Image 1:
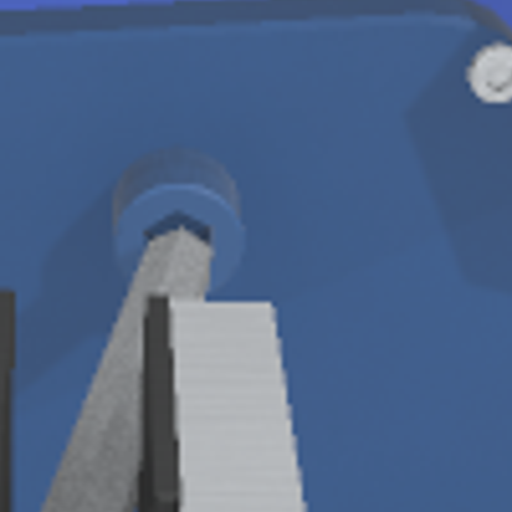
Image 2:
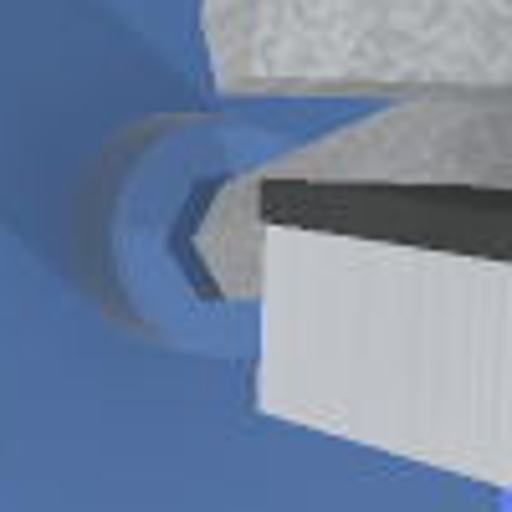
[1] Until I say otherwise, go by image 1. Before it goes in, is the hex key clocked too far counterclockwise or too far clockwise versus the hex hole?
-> clockwise
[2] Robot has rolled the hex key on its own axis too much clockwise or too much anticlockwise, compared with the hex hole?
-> clockwise
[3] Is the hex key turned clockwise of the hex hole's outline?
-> Yes.
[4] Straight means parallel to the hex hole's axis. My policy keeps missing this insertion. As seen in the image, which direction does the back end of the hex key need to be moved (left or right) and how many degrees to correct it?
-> Right, 11 degrees
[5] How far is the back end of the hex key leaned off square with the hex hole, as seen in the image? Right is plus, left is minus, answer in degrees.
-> -11°
